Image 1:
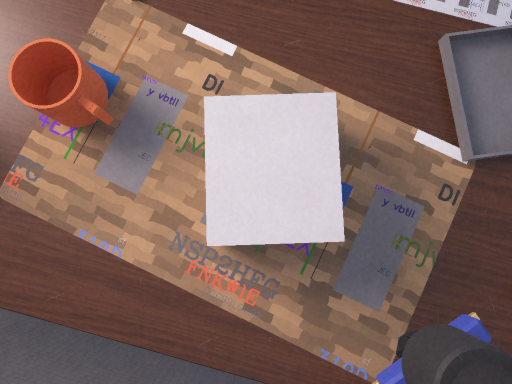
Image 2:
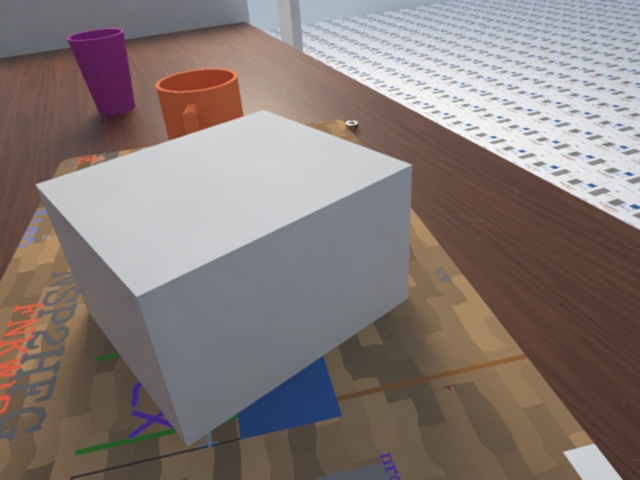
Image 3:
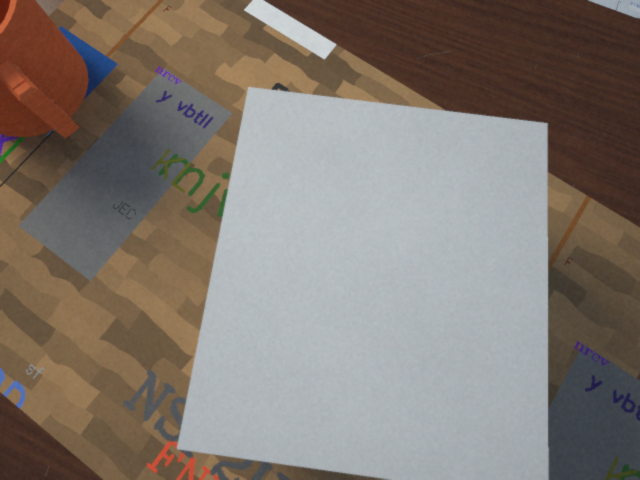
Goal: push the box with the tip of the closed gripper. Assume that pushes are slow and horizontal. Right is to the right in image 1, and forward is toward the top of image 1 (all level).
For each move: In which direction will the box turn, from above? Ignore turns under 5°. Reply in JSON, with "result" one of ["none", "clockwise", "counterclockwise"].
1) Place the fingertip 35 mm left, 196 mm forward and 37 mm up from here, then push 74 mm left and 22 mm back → {"result": "clockwise"}
